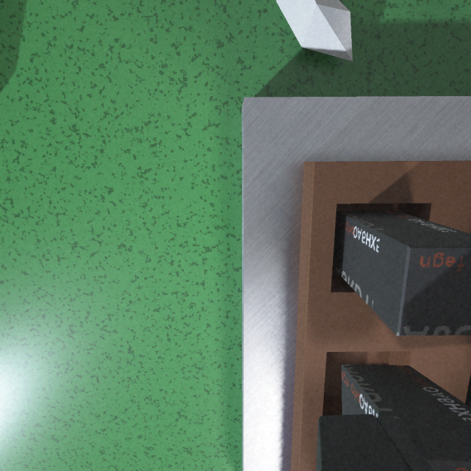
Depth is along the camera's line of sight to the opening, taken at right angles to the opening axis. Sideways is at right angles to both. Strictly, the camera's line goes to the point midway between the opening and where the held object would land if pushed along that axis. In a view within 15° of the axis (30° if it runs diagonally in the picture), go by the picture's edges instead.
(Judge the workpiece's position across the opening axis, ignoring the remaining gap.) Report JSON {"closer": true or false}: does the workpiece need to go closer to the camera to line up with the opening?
{"closer": false}

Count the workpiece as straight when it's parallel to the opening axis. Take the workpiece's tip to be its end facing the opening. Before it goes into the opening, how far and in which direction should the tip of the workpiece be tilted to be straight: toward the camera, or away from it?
17° toward the camera
